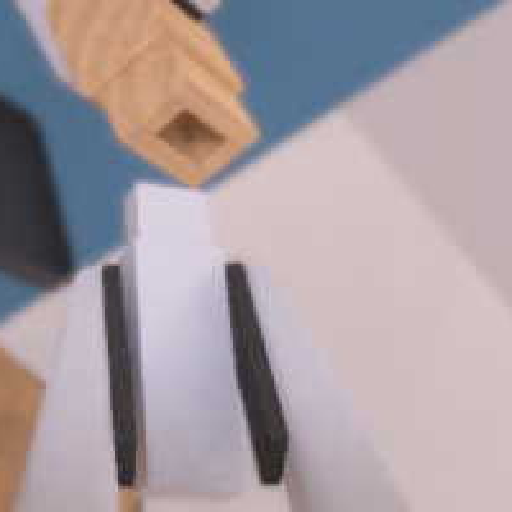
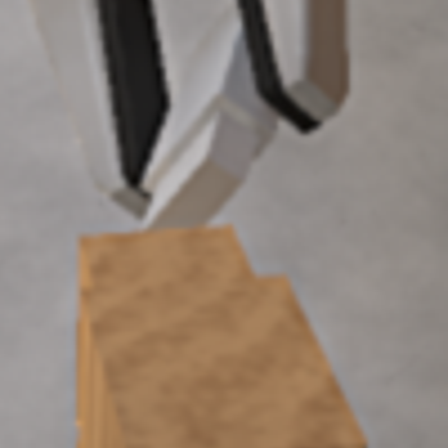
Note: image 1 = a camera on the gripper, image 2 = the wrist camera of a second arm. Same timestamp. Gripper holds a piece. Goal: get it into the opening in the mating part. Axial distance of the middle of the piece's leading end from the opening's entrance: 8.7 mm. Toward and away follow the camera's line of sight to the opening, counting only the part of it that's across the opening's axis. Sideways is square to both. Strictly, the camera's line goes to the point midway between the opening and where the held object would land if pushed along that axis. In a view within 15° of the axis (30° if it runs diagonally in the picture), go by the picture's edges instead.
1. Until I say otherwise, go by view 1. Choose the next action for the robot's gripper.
Tilt the piece's back end 20° to the right and 7° toward the viewer, pivoting on its tip. Roll it 33° clockwise, as seen from its back end. Move the piece 6 mm to the right and 4 mm away from the viewer. Then guide it straight in.

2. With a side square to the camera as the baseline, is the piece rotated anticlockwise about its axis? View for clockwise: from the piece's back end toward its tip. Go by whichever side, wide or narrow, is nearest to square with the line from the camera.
no

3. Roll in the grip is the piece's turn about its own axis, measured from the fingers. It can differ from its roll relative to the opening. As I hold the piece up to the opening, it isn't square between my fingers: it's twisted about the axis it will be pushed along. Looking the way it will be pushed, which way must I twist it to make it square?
Counterclockwise

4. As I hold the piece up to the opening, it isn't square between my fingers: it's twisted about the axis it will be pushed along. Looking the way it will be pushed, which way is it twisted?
Clockwise
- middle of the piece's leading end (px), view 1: (165, 194)
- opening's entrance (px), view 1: (192, 139)
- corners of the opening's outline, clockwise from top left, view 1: (154, 135), (185, 109), (229, 142), (199, 166)
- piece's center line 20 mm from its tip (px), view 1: (176, 346)
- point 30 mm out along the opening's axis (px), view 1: (291, 318)
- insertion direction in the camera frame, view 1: [-0.26, -0.72, 0.65]
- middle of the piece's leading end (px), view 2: (192, 207)
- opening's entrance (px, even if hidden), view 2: (151, 324)
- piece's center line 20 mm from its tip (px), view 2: (226, 101)
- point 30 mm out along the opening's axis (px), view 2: (90, 148)
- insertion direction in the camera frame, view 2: [0.12, 0.56, -0.82]
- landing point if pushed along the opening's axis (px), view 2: (216, 262)
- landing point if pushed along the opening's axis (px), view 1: (141, 146)

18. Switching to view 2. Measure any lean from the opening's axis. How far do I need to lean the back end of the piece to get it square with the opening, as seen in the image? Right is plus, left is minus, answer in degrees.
-19°

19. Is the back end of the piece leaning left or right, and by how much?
Right, 19°

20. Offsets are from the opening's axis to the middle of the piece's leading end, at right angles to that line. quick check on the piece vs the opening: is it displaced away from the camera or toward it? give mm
toward the camera, 3 mm

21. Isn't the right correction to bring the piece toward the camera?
No
